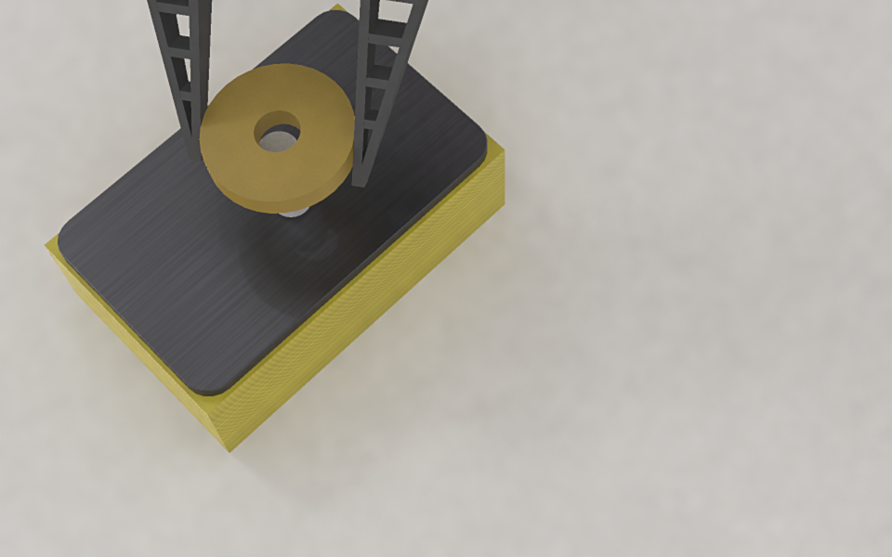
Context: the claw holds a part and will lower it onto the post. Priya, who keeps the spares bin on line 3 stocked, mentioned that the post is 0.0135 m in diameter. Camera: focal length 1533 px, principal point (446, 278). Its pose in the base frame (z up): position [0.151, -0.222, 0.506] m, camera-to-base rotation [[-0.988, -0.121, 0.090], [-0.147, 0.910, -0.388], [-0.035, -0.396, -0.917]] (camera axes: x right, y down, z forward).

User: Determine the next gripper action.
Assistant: Tilt the part's back end 2° right, pivoting on its bottom. Shift the part 2 mm left and 1 mm farther from the camera. Then push it straight on.
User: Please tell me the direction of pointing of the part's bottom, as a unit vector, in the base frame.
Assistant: [-0.04, 0.00, -1.00]
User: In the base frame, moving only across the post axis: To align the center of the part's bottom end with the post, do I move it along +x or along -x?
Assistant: +x
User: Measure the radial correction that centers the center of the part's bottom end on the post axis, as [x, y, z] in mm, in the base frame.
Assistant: [2.0, -0.3, 0.0]
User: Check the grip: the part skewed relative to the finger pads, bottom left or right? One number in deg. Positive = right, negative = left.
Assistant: +3
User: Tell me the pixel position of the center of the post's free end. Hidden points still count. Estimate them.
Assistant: (277, 148)
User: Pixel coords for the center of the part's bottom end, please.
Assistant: (282, 144)
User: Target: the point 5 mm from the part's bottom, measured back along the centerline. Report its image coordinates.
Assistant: (279, 136)
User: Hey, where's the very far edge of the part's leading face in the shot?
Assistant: (264, 81)
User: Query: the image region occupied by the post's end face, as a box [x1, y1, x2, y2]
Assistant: [259, 132, 295, 163]
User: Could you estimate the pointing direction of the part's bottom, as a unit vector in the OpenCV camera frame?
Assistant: [0.08, 0.40, 0.91]
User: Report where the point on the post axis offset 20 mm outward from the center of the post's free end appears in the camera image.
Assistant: (268, 116)
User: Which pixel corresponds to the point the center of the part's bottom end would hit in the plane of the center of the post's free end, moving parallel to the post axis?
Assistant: (283, 149)
